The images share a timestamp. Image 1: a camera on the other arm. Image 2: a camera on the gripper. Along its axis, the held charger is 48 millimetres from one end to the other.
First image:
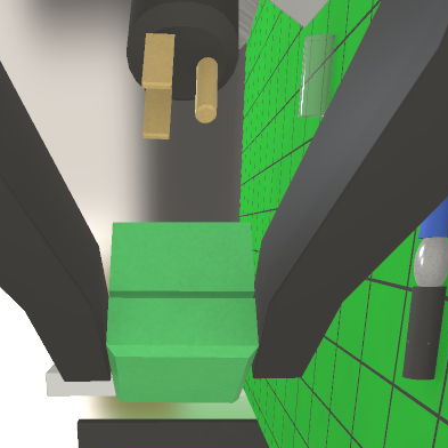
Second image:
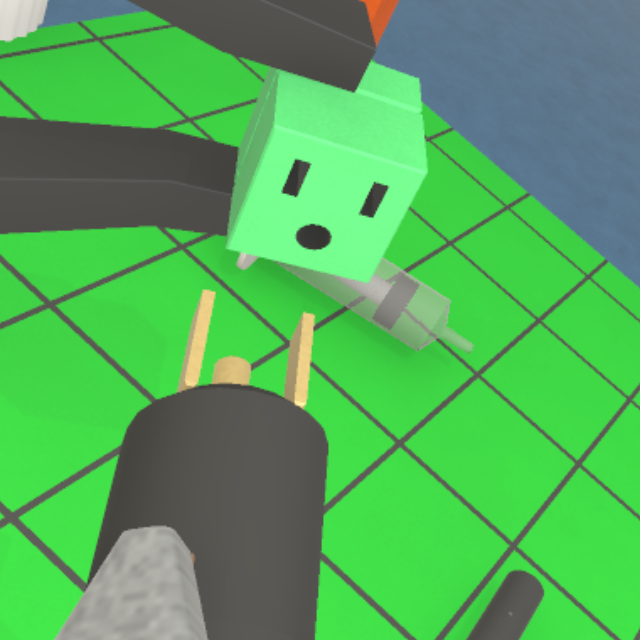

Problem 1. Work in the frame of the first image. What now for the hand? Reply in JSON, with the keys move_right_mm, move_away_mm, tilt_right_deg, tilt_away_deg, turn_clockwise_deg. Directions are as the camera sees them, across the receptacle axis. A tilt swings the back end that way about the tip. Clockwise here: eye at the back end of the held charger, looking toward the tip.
{"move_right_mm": -0.3, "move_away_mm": 10.6, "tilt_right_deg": -2, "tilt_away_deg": 2, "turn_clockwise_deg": 1}
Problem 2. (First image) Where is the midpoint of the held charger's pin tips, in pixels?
(179, 114)
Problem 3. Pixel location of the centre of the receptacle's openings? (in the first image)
(178, 260)
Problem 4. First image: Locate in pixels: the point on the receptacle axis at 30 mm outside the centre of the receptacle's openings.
(178, 156)
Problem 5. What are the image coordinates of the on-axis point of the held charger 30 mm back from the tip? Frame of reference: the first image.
(184, 20)
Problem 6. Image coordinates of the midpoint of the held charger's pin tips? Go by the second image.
(244, 338)
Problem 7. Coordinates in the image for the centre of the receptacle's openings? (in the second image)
(325, 212)
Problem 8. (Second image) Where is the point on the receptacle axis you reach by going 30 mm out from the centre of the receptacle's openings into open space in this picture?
(321, 350)
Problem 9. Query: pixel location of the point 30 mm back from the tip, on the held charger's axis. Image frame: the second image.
(212, 540)
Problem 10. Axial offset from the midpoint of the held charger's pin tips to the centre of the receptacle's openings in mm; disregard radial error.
30.9 mm
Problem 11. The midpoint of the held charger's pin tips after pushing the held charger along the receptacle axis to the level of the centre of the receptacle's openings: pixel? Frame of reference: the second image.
(259, 193)
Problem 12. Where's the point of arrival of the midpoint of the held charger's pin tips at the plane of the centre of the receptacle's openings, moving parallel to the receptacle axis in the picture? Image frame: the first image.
(179, 227)
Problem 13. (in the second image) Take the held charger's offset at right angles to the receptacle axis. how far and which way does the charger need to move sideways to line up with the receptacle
10.2 mm right
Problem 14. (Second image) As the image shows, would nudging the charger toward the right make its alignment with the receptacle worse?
No
